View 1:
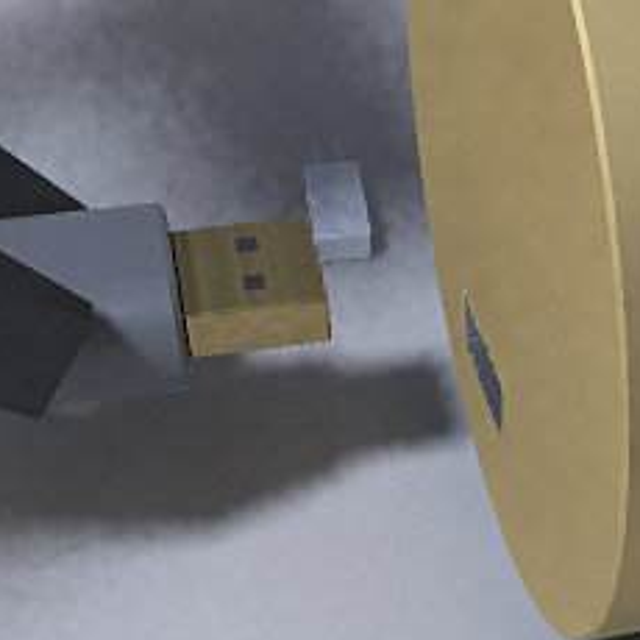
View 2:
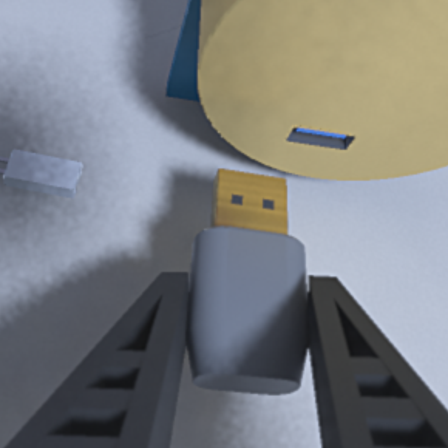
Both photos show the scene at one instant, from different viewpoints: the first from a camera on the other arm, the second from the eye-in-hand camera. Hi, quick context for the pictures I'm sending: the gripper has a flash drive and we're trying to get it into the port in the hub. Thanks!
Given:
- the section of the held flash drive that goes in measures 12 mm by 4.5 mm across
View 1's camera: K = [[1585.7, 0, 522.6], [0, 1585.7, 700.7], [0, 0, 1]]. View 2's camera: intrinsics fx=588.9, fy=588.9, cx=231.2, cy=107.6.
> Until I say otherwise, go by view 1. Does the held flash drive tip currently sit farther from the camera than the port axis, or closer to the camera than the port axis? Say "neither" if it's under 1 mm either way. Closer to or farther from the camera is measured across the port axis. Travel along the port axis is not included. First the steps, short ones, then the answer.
View 1: tip at (319, 277), port at (483, 363)
View 2: tip at (249, 179), port at (320, 138)
Let g be the gap along the axis, d the offset away from view 1's camera, and s the offset downward in view 1
s ≈ -9.0 mm
In view 1 it looks 12.6 mm out along the axis: 0.98 g + 0.18 d + 0.01 s = 12.6
In view 2 it looks -12.7 mm across the axis (right is positive): -0.97 d + 0.26 s = -12.7
Solving: g = 11.0 mm, d = 10.7 mm
So: farther
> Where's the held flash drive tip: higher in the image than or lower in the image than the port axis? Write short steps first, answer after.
Tip at (319, 277), port at (483, 363)
Gap along the axis ≈ 11.0 mm
Pushed straight in, it lands at (444, 258)
Its miss has a component of 109.4 px up in the image
Scale that way ≈ 12.2 px/mm
Offset = 109.4 / 12.2 = 9.0 mm
So: higher
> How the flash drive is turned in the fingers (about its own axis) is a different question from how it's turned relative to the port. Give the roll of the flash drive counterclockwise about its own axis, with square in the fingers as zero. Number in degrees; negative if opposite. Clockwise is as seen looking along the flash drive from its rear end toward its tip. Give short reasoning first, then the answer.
Across its tip, its midline runs from (317, 255) to (321, 299)
Square in the fingers, that would run from (317, 252) to (322, 302)
So it's rolled about 14° clockwise
So: -14
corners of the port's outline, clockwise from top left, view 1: (465, 293), (501, 389), (501, 435), (466, 338)
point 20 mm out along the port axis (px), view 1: (240, 403)
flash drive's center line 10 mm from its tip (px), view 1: (202, 291)
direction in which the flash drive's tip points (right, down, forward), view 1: [0.97, -0.16, 0.16]
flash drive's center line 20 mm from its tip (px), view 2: (248, 292)
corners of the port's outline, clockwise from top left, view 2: (293, 126), (356, 136), (346, 150), (285, 141)
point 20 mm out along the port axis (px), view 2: (330, 237)
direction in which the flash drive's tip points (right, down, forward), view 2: [0.03, -0.78, 0.63]
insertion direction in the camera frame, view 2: [0.01, -0.79, 0.61]
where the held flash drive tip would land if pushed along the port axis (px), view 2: (249, 127)
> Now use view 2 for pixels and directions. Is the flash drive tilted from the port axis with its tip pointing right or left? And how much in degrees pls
1 deg right
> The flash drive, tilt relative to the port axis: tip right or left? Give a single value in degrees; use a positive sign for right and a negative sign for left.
1
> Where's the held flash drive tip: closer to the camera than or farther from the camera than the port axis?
closer
